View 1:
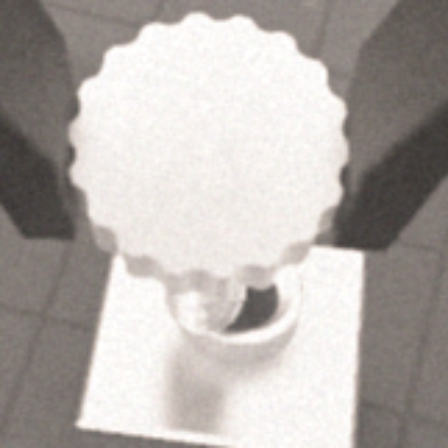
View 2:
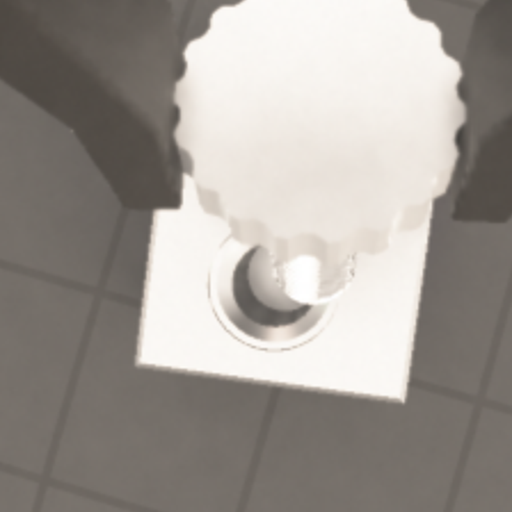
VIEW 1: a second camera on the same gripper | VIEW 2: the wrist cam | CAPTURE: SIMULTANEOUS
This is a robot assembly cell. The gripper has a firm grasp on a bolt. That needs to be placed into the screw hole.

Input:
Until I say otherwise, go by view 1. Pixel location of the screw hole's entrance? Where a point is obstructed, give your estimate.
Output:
(240, 287)
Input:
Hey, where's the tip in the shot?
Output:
(203, 296)
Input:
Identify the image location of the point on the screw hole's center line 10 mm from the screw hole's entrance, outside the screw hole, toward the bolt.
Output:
(245, 247)
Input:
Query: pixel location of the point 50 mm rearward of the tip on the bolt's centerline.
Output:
(208, 164)
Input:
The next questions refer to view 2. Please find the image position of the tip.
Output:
(313, 264)
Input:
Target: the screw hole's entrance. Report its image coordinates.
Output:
(274, 284)
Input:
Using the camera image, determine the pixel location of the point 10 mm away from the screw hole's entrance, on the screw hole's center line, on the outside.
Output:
(270, 289)
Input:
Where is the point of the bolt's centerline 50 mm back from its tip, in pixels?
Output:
(318, 125)
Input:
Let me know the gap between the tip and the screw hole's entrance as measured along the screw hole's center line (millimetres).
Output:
2 mm
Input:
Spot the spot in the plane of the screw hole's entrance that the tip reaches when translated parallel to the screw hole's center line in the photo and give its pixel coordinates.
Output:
(314, 263)
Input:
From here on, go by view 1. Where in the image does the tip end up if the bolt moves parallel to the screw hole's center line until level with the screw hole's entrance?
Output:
(202, 303)
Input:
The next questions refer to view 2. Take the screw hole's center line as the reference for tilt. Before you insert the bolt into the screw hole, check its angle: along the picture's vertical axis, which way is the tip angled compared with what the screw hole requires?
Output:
Down
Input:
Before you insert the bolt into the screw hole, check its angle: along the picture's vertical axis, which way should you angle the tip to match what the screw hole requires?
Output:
Up
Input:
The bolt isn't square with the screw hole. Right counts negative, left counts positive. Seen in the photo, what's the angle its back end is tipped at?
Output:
-1.8°
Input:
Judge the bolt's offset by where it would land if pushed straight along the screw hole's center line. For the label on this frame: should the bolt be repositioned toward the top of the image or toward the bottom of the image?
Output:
Bottom
